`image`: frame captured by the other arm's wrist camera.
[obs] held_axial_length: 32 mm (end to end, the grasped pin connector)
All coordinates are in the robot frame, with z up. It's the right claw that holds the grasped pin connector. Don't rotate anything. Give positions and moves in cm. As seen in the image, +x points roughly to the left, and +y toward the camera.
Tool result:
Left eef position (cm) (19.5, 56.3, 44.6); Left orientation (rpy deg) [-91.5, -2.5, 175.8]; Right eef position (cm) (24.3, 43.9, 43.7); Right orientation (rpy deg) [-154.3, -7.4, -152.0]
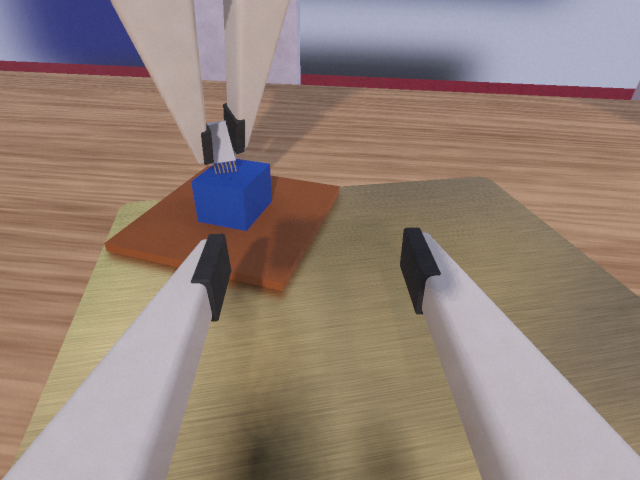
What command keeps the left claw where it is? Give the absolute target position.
(19.5, 56.3, 44.6)
